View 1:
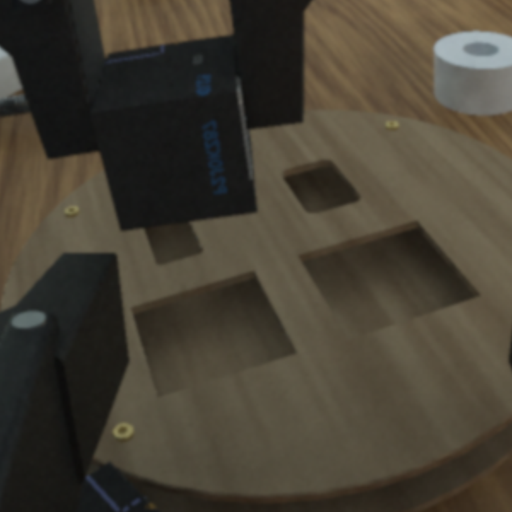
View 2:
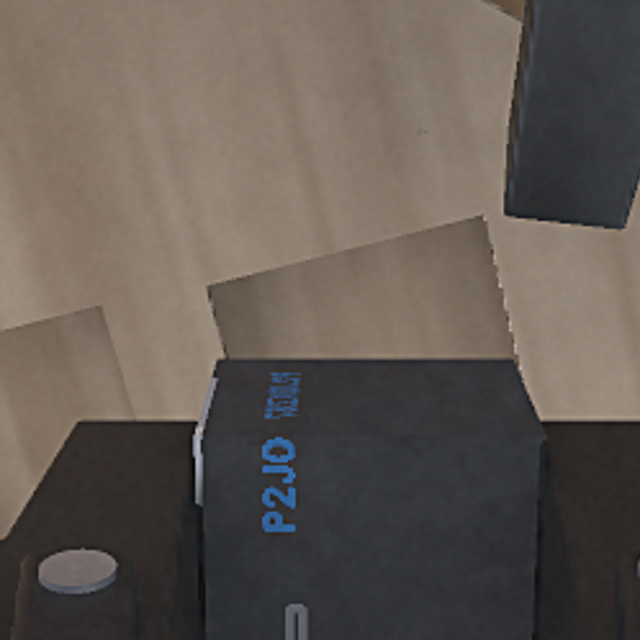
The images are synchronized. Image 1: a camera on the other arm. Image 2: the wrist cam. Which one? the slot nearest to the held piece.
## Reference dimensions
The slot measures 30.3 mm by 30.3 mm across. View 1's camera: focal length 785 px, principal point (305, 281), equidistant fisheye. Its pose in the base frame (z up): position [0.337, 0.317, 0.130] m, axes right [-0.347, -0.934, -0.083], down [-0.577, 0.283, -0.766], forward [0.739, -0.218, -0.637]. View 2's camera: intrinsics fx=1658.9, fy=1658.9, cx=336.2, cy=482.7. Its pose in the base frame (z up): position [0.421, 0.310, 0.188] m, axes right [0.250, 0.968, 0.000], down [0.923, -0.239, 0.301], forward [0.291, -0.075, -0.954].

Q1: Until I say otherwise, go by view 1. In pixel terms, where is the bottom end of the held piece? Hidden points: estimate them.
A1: (190, 186)
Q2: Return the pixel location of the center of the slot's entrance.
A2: (209, 329)
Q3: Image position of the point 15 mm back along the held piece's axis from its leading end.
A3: (176, 117)
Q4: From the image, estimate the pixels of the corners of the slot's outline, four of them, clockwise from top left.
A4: (130, 307), (254, 270), (297, 353), (157, 397)
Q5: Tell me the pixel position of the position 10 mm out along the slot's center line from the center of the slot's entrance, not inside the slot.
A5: (201, 294)
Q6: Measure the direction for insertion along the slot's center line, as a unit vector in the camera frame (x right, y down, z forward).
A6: [0.08, 0.77, 0.64]
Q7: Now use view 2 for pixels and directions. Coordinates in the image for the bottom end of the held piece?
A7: (364, 497)
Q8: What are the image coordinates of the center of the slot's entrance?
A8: (379, 386)
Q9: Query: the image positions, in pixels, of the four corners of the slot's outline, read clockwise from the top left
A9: (205, 286), (484, 214), (546, 482), (279, 547)
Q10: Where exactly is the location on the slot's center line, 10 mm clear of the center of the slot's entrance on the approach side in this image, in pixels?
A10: (381, 410)
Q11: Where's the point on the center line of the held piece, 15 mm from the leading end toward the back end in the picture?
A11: (367, 556)
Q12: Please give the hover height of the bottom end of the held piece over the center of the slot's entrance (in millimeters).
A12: 36.2 mm
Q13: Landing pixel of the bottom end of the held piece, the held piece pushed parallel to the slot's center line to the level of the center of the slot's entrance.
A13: (358, 393)
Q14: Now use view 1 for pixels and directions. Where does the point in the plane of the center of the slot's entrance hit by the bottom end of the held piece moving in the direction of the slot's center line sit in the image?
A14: (218, 325)
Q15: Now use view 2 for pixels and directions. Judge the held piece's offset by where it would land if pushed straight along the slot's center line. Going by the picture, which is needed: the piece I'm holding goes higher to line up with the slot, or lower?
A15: higher
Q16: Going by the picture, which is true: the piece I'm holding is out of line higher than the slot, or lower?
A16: lower
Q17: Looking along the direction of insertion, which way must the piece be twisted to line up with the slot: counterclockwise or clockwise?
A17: counterclockwise
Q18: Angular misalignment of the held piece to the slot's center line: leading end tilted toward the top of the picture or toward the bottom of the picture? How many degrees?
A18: 0 degrees
